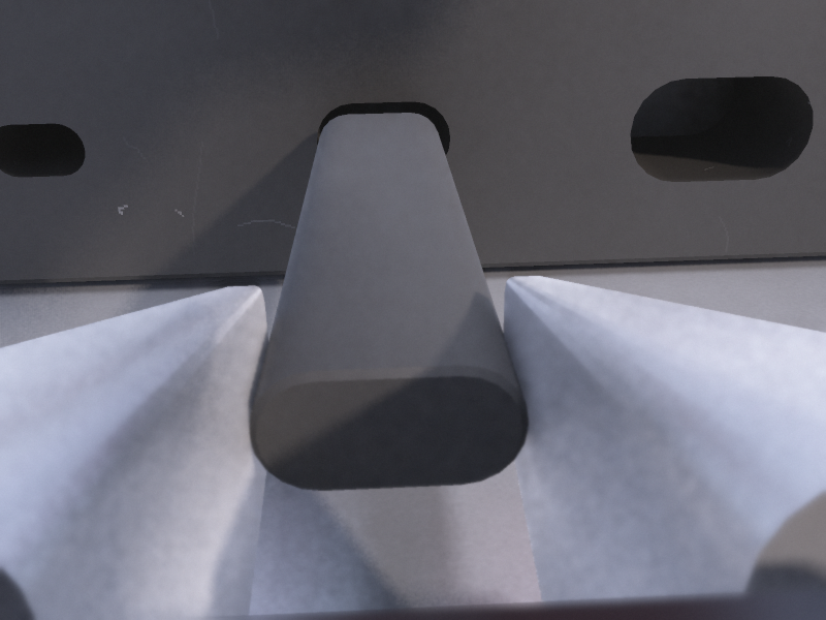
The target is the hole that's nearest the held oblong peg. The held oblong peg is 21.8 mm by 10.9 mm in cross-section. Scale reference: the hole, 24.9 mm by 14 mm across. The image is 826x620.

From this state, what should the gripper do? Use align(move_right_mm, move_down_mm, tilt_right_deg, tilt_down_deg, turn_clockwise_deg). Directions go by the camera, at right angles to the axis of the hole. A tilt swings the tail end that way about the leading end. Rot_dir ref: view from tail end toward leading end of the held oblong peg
align(0.8, 0.4, 0, 0, 0)
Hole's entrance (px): x=383, y=140
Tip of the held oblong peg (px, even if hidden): x=379, y=143
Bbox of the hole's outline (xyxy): [317, 101, 449, 177]
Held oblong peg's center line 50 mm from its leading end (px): x=382, y=231
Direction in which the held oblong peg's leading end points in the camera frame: [-0.04, -0.41, 0.91]
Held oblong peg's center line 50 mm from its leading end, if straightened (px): x=382, y=231
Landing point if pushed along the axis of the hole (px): x=379, y=138
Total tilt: 0°
